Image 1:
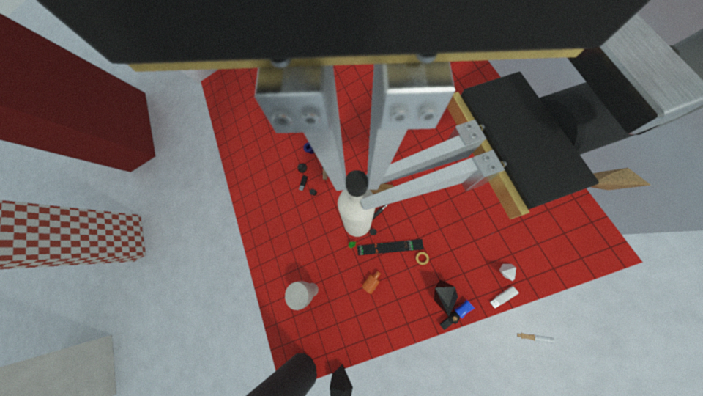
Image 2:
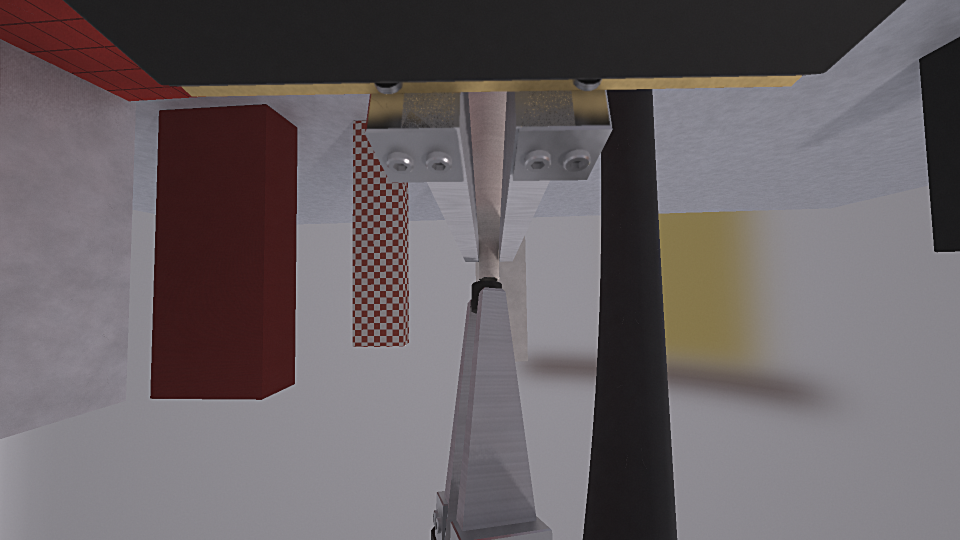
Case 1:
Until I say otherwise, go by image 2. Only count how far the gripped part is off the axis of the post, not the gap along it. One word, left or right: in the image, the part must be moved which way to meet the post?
right

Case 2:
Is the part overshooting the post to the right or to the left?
left
